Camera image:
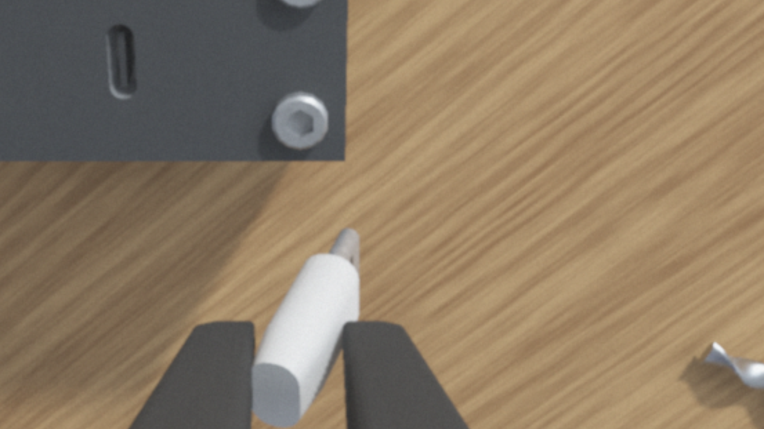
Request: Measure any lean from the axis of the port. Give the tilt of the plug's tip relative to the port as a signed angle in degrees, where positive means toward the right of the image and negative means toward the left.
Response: +17°
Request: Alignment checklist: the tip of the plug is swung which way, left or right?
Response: right
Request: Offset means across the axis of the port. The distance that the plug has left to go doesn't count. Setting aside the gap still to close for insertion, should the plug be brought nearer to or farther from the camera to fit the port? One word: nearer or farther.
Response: nearer
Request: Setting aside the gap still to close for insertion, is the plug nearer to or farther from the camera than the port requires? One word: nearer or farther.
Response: farther
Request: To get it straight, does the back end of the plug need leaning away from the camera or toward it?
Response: Toward the camera
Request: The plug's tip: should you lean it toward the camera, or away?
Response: away
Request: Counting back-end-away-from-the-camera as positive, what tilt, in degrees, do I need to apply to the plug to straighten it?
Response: -12 degrees
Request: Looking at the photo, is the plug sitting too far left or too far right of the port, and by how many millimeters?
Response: Too far right, 29 mm
